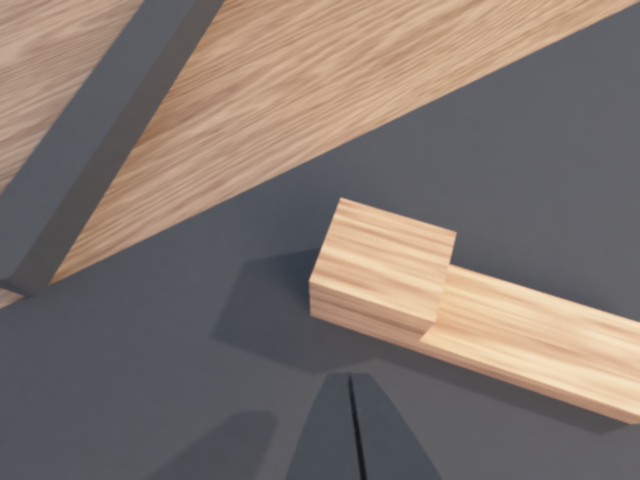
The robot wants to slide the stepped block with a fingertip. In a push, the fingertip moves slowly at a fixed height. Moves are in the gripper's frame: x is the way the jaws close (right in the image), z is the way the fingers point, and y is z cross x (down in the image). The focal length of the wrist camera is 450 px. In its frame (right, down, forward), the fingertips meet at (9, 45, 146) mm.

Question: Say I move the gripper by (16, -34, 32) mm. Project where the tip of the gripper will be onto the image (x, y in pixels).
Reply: (388, 246)

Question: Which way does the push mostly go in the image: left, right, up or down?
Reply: up

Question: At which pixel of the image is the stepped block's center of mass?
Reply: (442, 303)

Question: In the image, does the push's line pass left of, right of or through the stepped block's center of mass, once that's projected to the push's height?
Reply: Left of it

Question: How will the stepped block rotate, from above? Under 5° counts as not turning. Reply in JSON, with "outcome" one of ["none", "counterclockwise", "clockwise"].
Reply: {"outcome": "clockwise"}

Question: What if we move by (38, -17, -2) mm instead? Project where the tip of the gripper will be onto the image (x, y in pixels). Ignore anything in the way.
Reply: (473, 334)
